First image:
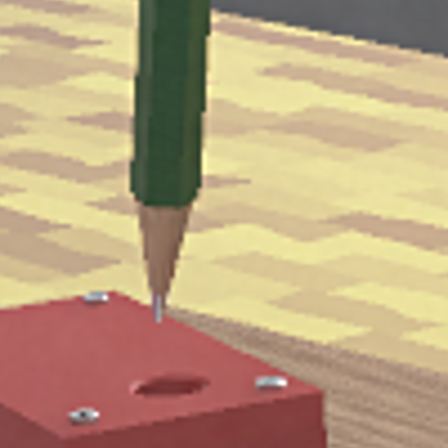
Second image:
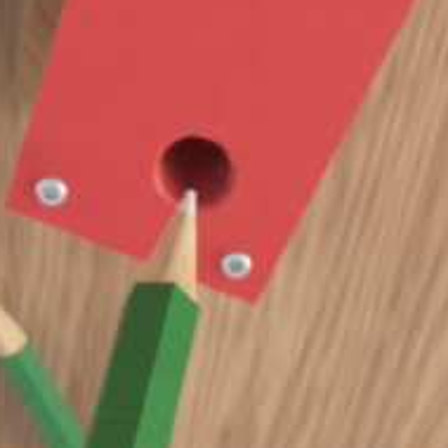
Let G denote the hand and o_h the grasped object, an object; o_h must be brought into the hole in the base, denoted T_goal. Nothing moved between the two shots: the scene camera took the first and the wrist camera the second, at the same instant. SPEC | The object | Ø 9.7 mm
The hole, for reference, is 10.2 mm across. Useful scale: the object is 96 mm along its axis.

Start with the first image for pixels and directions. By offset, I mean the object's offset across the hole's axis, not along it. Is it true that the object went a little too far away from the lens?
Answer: Yes

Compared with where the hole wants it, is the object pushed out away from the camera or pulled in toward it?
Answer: Pushed out

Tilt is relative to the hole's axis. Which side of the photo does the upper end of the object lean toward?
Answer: The right.

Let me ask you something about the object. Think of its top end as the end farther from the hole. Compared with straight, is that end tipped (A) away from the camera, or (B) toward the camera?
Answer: B

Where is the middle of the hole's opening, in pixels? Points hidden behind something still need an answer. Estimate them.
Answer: (170, 385)

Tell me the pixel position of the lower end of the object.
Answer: (157, 321)

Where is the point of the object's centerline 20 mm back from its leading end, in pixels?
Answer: (164, 192)

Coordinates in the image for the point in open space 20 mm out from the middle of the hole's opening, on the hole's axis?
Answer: (161, 244)

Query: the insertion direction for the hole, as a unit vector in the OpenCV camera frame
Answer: [0.06, 0.98, 0.21]

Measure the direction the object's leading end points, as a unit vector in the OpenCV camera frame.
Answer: [-0.06, 0.89, 0.44]

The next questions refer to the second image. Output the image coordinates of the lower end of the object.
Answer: (190, 193)

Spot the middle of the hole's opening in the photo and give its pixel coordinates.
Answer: (194, 174)

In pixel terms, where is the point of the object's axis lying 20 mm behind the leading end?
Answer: (161, 307)

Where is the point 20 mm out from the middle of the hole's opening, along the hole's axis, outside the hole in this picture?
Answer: (183, 249)

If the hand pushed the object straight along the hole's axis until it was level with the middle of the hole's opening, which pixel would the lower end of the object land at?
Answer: (195, 162)

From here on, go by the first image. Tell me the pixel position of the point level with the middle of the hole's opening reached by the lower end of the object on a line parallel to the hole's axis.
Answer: (161, 383)
